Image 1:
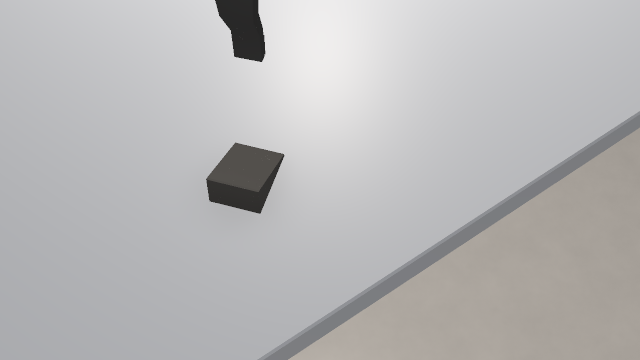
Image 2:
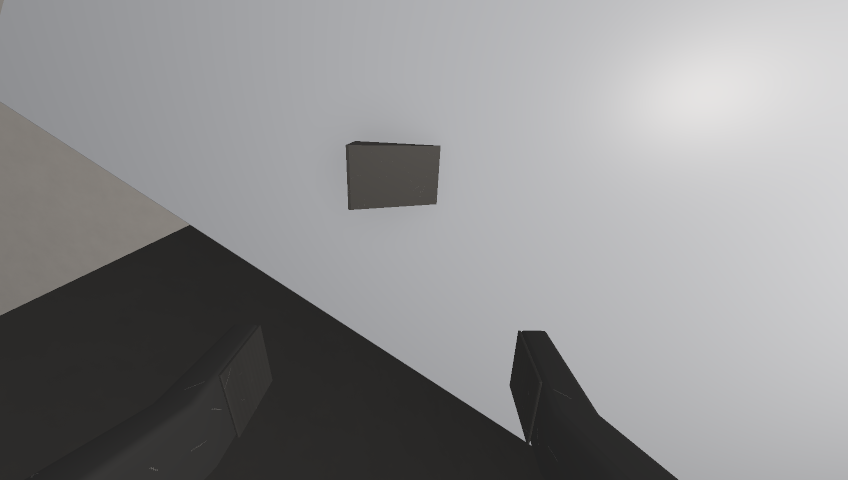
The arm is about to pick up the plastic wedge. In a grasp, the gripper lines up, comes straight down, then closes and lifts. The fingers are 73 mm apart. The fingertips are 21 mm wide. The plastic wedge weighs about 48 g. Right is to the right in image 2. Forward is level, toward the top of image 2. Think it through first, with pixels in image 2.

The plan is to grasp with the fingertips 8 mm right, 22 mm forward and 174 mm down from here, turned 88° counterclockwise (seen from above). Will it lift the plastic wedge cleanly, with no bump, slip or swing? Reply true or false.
Open fingertips: [422, 217] and [426, 123]
Their height above the table: 7 mm
Way in: clear.
The fingers overlap it by 5 mm from their tips.
Width at the pads: 45 mm
Once gripped, the pads press on it head-on.
Weight: about 48 g
Center of mass: [384, 175], 26 mm horizontally from the middle of where it's gripped
The pads can hold that.
Answer: true
